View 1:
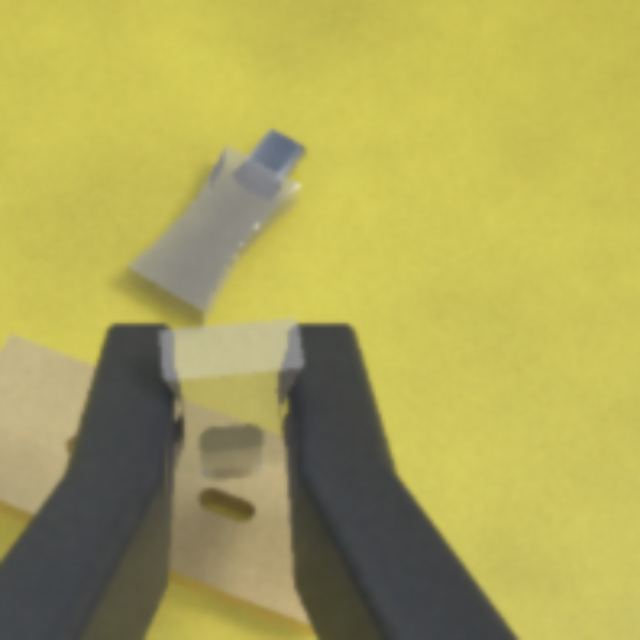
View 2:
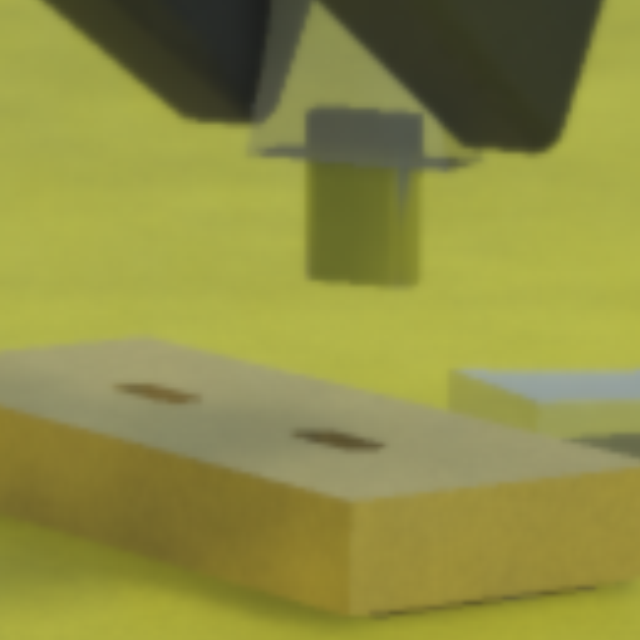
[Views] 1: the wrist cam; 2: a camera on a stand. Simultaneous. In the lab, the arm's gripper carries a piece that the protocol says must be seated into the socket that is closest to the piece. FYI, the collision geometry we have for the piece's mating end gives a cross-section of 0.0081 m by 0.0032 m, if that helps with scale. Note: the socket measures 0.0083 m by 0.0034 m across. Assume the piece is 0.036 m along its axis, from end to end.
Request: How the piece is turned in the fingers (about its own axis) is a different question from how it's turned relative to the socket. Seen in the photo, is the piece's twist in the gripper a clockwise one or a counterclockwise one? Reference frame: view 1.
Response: It's a counterclockwise twist.
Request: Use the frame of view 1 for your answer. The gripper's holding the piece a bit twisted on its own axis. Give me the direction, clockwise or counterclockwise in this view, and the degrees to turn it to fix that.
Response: Clockwise, 5.8°
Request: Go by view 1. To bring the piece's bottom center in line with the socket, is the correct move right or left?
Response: Left
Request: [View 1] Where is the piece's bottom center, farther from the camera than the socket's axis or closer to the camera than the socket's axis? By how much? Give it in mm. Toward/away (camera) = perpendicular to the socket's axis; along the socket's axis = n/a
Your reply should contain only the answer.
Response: Farther, 1.8 mm
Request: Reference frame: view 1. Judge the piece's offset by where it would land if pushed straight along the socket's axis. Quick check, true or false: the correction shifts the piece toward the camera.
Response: True
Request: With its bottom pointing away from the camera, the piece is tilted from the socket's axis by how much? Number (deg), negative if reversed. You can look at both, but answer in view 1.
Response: 0.0
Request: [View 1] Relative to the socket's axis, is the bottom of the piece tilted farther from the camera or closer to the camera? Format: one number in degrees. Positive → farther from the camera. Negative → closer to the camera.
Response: 0.0
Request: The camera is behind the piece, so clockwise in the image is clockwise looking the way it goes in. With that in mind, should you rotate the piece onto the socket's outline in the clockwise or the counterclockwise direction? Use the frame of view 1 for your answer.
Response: Rotate it in the clockwise direction.
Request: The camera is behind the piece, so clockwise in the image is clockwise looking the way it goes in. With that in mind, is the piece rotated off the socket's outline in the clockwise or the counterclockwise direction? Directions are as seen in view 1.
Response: It's rotated off in the counterclockwise direction.
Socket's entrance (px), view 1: [226, 505]
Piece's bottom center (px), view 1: [231, 468]
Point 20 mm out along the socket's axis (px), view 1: [226, 454]
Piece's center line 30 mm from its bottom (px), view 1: [231, 374]
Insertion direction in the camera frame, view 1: [0.00, 0.42, 0.91]
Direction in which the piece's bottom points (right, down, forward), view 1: [0.00, 0.42, 0.91]
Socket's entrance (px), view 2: [337, 440]
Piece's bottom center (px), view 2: [362, 281]
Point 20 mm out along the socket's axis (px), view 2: [341, 135]
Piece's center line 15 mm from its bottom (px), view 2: [365, 52]
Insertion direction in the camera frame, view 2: [-0.01, 0.99, 0.11]
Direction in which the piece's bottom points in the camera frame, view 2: [-0.01, 0.99, 0.11]
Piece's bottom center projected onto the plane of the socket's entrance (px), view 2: [359, 437]
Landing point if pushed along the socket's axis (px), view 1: [231, 493]
